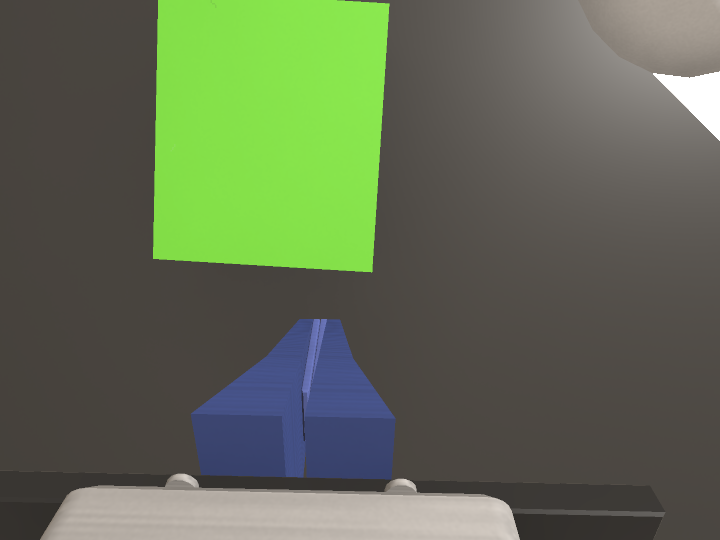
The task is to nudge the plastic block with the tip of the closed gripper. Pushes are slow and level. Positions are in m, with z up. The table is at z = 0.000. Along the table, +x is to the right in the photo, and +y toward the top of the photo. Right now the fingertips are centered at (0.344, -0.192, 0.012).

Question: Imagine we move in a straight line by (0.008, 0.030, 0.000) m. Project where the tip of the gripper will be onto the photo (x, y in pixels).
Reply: (350, 225)

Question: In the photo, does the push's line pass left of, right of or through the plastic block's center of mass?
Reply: Right of it

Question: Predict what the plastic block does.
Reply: It slides, and turns counterclockwise by about 15° (seen from above).
